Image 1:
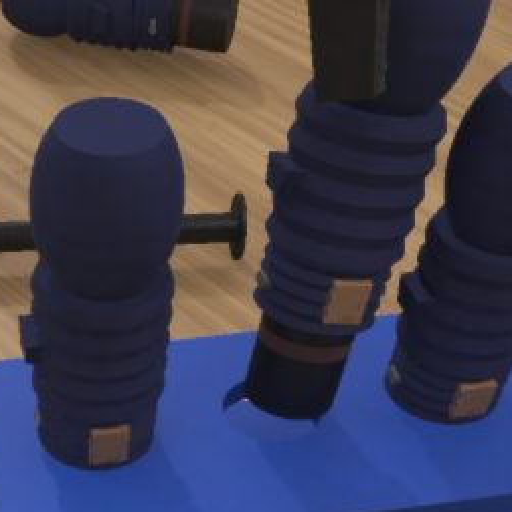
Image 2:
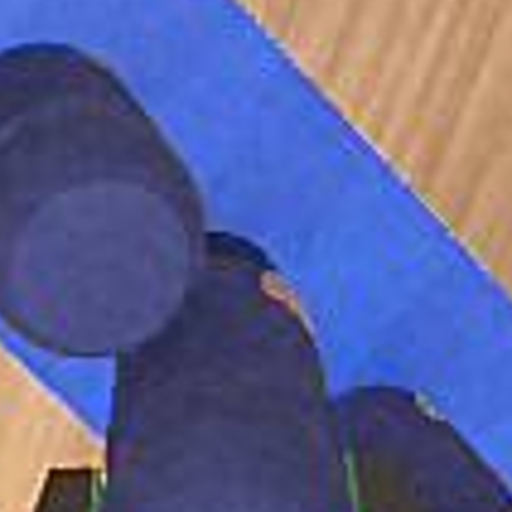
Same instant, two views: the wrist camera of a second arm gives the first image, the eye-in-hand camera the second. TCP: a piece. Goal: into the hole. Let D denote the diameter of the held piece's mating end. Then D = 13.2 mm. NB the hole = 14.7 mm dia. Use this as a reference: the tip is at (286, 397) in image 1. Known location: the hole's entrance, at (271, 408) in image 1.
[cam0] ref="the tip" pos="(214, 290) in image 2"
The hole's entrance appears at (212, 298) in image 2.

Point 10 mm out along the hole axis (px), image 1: (283, 352)
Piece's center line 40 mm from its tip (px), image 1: (376, 96)
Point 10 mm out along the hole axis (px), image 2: (234, 333)
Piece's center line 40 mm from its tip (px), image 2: (223, 473)
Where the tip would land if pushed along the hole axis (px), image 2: (209, 282)
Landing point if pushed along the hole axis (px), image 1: (283, 411)

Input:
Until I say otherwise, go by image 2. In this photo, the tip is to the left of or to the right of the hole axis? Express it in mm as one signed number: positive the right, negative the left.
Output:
-0.4

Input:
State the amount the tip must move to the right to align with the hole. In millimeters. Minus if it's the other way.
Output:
0.4

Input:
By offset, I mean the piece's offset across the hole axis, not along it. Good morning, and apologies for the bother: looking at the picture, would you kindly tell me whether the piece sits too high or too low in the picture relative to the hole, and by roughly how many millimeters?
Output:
Too high, by 1.8 mm

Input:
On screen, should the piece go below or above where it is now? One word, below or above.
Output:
below

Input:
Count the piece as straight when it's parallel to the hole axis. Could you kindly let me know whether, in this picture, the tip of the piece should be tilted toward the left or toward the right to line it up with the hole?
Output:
The tip should be tilted toward the left.

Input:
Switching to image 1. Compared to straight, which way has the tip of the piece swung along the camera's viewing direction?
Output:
Toward the camera

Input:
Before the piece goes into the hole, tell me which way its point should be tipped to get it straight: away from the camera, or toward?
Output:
Away

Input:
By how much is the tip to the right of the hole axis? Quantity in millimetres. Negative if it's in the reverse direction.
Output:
1.9
